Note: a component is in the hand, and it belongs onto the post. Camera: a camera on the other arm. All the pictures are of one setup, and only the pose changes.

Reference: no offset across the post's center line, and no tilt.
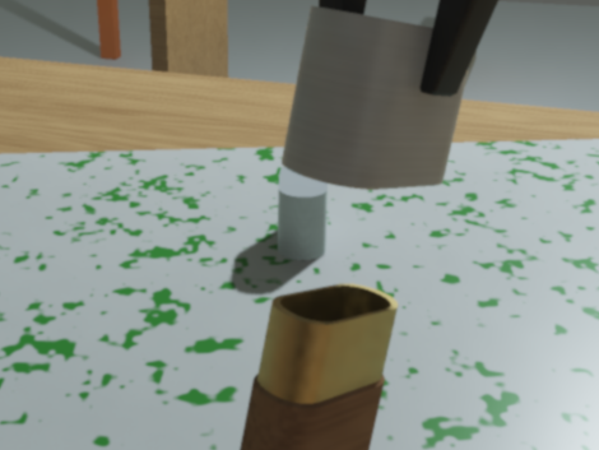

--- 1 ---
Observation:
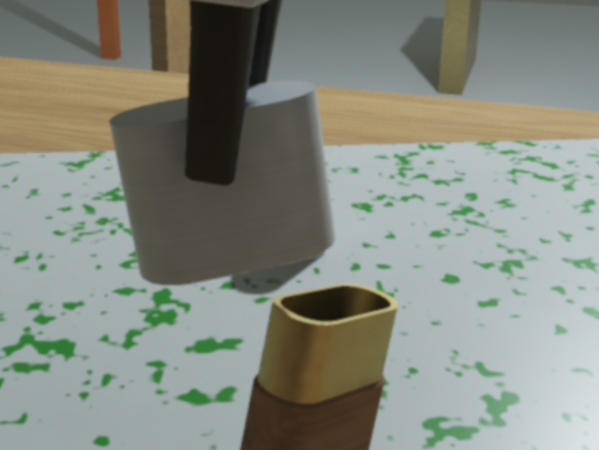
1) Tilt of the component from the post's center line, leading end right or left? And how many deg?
right, 18 deg
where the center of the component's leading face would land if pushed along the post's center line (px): (230,294)
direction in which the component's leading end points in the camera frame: [0.15, 0.96, 0.24]
